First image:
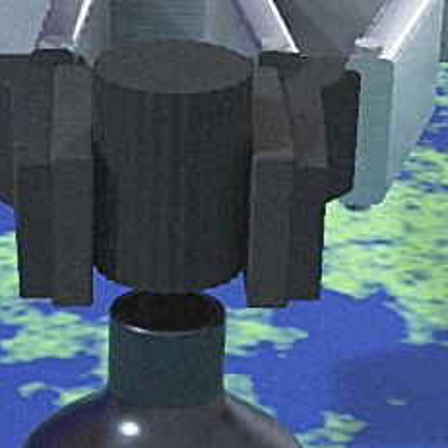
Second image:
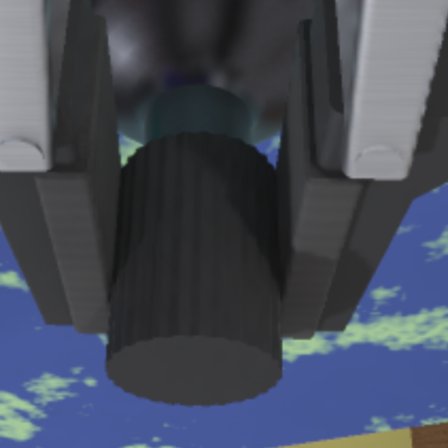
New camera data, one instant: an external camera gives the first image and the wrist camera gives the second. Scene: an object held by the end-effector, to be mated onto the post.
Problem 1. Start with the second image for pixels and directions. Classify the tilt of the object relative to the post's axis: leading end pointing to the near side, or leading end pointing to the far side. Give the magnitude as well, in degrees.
Near side, 2°
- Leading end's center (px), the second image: x=198, y=183
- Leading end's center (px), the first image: x=168, y=260
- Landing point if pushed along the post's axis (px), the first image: x=168, y=291
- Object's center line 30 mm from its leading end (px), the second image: x=193, y=369
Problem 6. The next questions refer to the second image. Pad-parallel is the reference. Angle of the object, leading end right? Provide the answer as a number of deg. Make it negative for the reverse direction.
0
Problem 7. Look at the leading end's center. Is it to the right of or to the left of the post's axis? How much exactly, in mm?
Right, 0.2 mm
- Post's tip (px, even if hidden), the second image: x=196, y=183
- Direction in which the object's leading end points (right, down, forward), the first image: [-0.02, 0.86, 0.50]
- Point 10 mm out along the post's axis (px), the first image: x=169, y=246
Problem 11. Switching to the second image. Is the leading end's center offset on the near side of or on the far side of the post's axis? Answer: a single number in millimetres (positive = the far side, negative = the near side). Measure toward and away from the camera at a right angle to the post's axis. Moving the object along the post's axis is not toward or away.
-6.5
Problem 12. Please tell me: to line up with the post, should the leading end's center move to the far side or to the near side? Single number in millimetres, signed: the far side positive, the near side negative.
6.5
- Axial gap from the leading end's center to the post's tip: 5.0 mm
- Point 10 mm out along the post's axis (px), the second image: x=196, y=236
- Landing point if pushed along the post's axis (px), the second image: x=198, y=156
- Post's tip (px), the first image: x=167, y=308
